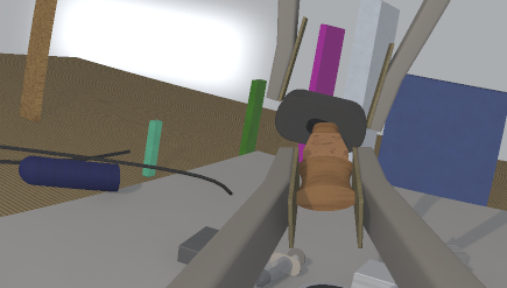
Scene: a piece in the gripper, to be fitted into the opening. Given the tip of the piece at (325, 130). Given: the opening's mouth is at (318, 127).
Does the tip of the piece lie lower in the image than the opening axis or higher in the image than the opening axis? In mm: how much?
higher, 1.2 mm
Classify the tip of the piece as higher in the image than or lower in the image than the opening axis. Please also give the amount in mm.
higher, 1.2 mm
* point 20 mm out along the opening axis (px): (314, 142)
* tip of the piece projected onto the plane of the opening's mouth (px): (326, 124)
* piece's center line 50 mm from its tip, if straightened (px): (314, 178)
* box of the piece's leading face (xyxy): [313, 122, 337, 137]
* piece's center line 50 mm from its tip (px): (325, 195)
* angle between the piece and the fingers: 0°
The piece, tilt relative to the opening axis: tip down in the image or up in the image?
up
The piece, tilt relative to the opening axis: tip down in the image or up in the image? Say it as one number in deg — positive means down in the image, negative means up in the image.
-6
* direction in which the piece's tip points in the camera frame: [0.03, -0.16, 0.99]
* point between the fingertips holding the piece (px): (325, 167)
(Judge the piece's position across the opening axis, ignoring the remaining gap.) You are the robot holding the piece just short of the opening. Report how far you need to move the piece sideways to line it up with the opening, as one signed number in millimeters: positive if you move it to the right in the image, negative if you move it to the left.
-2.9 mm
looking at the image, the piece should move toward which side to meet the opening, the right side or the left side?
the left side
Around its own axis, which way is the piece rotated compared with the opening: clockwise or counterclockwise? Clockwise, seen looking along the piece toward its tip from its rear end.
counterclockwise
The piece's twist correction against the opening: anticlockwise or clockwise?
The twist correction is clockwise.
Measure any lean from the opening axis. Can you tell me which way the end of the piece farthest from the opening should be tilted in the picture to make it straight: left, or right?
Left
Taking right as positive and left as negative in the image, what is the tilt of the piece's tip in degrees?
-3°
